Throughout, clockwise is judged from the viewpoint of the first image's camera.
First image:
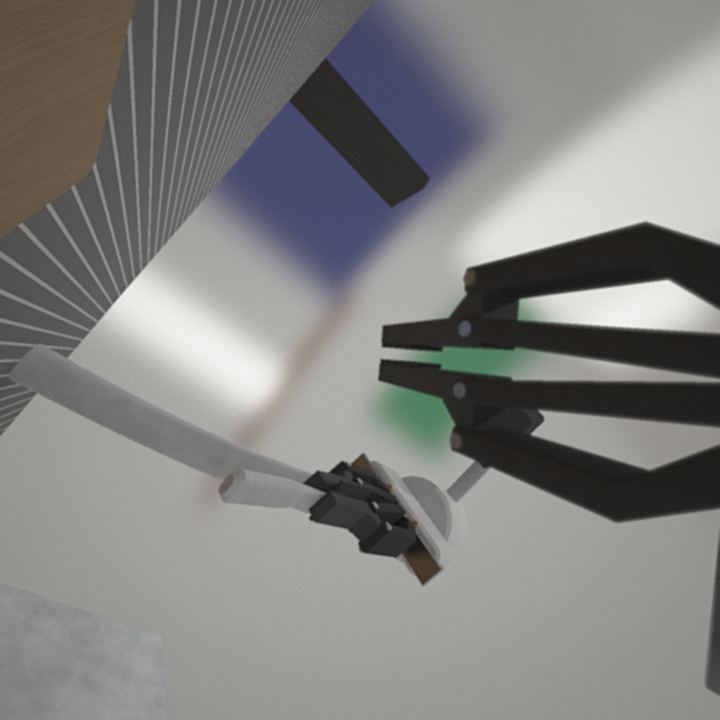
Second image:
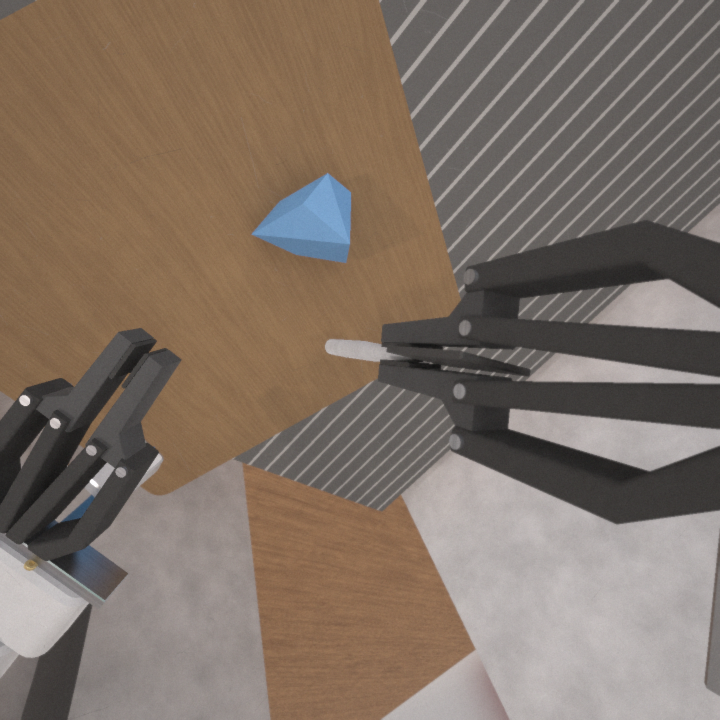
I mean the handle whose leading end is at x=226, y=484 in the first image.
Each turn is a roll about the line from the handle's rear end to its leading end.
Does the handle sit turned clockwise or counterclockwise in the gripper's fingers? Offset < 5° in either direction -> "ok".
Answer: Counterclockwise
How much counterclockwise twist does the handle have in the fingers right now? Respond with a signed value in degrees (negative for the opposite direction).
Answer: 7
